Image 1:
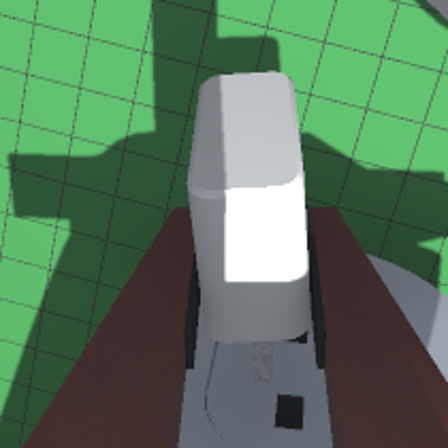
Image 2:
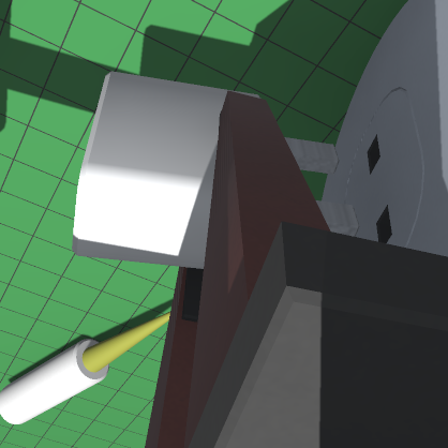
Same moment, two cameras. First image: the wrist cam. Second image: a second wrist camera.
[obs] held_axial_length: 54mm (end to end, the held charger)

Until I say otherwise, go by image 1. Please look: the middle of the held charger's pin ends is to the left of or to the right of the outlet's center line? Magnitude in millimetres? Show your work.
Leading end at (263, 329), outlet at (293, 367)
Gap along the axis ≈ 4.3 mm
Pushed straight in, it lands at (263, 345)
Its miss has a component of 30.4 px to the left
Scale that way ≈ 4.56 px/mm
Offset = 30.4 / 4.56 = 6.7 mm
=> left, 6.7 mm

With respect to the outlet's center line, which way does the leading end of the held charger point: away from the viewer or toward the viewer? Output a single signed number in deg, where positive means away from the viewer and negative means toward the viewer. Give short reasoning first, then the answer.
If it were straight, the held charger would be seen about 48° from end-on
It's seen about 42° from end-on
Its rear end leans 48 - 42 = 6° toward the viewer, so its leading end points away from the viewer
=> 6

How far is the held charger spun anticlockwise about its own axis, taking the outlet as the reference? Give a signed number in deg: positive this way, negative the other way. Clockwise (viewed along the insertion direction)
6

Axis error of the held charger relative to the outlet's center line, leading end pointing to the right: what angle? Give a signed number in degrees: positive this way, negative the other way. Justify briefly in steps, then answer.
Leading end at (263, 329)
50 mm back along its center line: (247, 138)
If it were straight, that would be at (264, 124)
The difference has a component of 16.7 px to the left
At about 5.0 px/mm, that's 16.7 / 5.0 = 3.3 mm
Its rear end leans asin(3.3 / 50) = 4° that way, so its leading end points to the right
=> 4

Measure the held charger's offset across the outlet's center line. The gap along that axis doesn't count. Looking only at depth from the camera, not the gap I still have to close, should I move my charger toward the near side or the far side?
Toward the near side.

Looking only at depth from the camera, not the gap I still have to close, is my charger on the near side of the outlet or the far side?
It's on the far side.

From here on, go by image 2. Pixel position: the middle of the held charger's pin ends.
(344, 189)

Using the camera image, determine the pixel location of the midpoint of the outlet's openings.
(378, 188)

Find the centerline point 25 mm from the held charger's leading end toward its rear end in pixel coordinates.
(230, 173)

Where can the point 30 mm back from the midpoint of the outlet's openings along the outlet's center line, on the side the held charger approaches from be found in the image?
(236, 151)

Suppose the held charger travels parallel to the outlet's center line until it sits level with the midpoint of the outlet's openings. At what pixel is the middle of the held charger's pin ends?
(362, 193)

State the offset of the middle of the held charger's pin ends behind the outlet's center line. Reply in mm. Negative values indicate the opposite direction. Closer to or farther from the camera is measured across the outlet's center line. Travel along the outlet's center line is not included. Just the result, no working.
8.8

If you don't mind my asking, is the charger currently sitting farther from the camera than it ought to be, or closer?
farther
